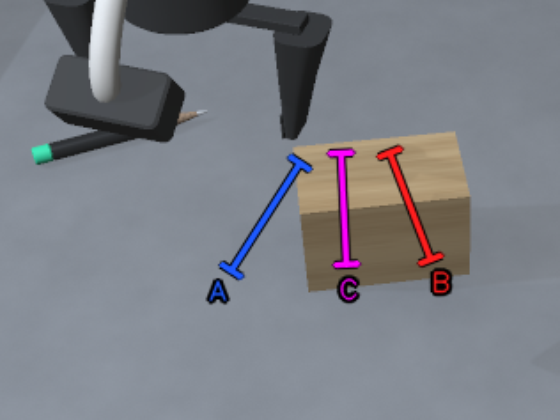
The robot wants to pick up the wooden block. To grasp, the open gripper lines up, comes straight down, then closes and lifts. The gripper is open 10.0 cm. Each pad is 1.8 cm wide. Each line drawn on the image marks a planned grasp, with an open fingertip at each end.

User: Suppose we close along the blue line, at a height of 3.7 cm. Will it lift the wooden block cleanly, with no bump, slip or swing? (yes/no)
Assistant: no
